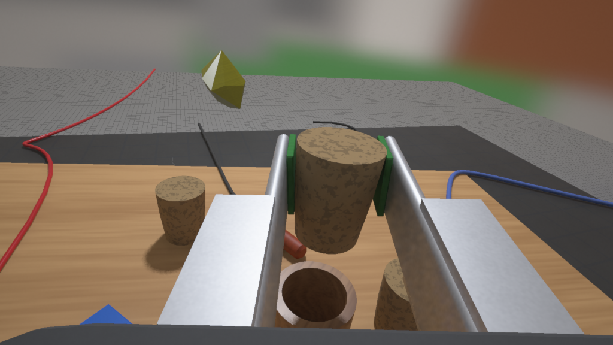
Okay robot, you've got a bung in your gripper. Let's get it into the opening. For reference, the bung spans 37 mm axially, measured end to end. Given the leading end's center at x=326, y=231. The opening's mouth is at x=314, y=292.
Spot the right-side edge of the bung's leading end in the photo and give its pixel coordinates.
x=357, y=238

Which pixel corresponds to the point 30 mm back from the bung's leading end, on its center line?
x=338, y=162

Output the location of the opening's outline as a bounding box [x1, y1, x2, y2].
[281, 267, 347, 322]

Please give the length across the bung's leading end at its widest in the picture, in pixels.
64 px

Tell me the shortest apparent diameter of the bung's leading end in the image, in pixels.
40 px

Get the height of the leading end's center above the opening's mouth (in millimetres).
32.7 mm

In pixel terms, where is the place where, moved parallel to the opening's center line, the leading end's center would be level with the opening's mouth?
x=315, y=290

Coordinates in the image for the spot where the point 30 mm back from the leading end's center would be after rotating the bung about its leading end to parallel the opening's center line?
x=338, y=163

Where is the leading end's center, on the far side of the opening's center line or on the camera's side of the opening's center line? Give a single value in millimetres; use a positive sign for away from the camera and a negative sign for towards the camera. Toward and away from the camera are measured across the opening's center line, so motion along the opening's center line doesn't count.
1.2

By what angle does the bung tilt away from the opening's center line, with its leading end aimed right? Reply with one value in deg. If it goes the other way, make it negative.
0

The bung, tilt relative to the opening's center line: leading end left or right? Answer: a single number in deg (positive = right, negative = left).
0

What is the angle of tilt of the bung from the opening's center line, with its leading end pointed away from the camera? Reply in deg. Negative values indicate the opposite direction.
-1

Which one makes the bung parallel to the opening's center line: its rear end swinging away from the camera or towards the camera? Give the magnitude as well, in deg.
Towards, 1°

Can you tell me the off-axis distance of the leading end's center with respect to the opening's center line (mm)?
1.2 mm
